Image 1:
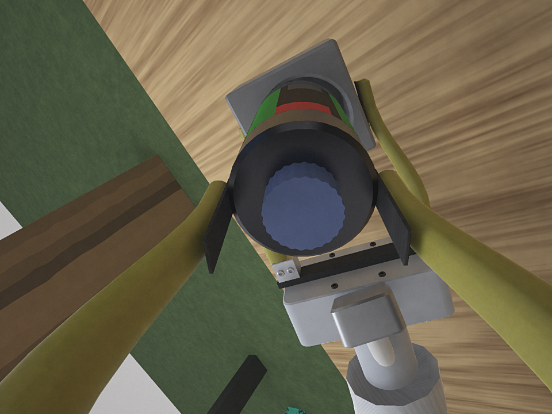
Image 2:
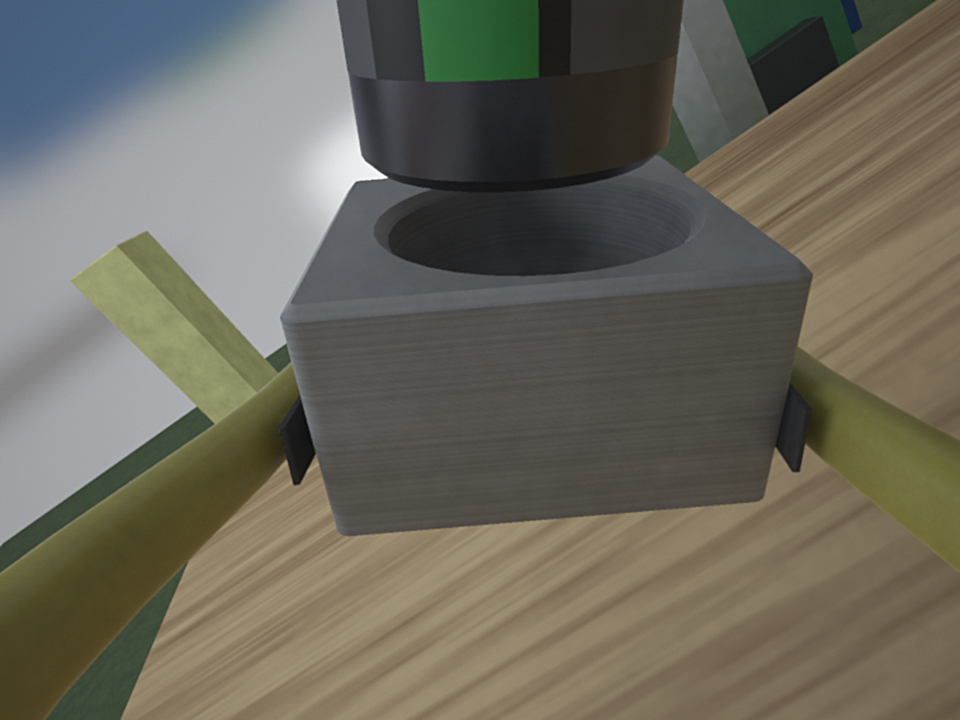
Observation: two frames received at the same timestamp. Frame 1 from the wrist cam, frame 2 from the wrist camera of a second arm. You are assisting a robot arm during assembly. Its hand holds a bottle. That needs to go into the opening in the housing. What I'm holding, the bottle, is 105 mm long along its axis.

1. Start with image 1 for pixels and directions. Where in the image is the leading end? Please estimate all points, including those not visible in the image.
(299, 126)
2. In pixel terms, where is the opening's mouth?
(306, 123)
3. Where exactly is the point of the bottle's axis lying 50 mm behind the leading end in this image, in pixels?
(300, 154)
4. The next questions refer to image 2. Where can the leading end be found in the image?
(512, 151)
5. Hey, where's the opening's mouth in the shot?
(535, 212)
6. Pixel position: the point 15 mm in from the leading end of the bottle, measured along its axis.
(509, 49)
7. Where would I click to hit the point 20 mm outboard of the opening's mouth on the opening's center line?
(532, 83)
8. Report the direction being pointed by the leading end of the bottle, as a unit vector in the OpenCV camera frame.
[0.06, 0.85, 0.52]
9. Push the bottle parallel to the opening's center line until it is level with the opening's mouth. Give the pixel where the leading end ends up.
(515, 209)
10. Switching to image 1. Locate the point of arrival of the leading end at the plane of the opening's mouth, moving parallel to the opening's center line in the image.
(299, 122)
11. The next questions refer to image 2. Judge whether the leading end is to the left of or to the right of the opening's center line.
left
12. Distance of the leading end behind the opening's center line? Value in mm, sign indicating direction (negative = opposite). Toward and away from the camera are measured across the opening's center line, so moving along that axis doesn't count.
2
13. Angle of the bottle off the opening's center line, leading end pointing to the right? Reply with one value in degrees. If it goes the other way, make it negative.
-0.9
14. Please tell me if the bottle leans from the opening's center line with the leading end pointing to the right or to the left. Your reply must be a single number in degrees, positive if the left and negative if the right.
0.9
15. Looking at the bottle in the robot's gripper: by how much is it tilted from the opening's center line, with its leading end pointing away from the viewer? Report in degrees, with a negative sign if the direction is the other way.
1.1
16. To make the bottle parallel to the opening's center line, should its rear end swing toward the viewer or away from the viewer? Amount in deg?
away, 1.1 degrees
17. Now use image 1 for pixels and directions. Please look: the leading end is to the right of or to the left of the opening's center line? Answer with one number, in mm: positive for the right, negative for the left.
-4
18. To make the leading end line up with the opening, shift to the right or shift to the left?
right
